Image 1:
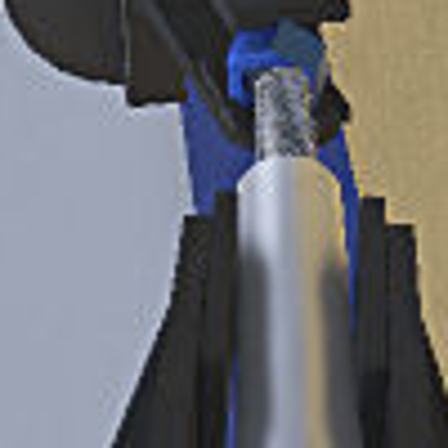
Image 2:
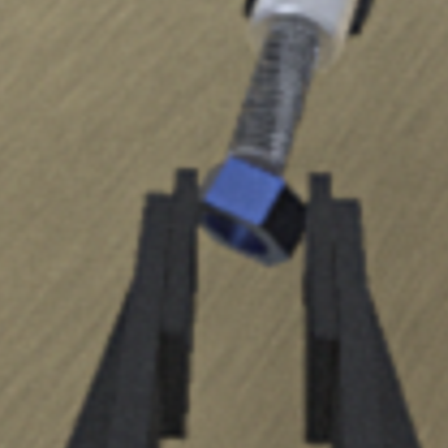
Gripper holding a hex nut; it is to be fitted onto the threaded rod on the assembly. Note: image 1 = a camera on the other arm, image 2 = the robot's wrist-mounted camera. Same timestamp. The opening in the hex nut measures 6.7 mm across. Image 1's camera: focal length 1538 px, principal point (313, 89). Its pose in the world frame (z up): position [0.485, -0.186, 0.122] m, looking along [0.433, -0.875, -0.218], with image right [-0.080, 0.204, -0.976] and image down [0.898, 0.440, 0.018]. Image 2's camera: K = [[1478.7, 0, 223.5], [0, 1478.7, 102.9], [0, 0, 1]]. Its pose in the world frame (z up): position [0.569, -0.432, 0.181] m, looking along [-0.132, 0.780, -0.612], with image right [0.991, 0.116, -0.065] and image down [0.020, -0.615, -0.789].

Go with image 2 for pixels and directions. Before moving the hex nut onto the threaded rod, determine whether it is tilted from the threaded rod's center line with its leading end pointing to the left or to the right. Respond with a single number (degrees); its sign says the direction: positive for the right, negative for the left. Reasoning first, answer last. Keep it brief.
Leading end at (263, 189)
10 mm back along its center line: (210, 279)
If it were straight, that would be at (236, 275)
The difference has a component of 23.3 px to the left
At about 11.26 px/mm, that's 23.3 / 11.26 = 2.1 mm
Its rear end leans asin(2.1 / 10) = 12° that way, so its leading end points to the right
=> 12
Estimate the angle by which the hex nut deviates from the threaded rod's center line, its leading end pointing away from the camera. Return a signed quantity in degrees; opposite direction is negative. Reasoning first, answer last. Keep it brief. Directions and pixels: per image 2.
If it were straight, the hex nut would be seen about 52° from end-on
It's seen about 70° from end-on
Its rear end leans 70 - 52 = 18° further from the camera, so its leading end points nearer to the camera
=> -18
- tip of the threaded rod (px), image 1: (283, 89)
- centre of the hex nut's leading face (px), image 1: (271, 87)
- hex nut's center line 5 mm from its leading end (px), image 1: (282, 53)
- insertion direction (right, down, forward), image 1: [0.04, 0.57, -0.82]
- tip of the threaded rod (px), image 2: (252, 171)
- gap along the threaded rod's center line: 2.8 mm
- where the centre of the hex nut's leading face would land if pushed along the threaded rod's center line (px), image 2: (270, 166)
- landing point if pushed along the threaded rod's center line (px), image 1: (271, 102)
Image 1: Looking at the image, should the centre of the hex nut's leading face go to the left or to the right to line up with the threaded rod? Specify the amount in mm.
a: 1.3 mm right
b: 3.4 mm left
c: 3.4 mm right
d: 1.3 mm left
a
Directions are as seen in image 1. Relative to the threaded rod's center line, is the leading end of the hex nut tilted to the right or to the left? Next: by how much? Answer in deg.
15° left
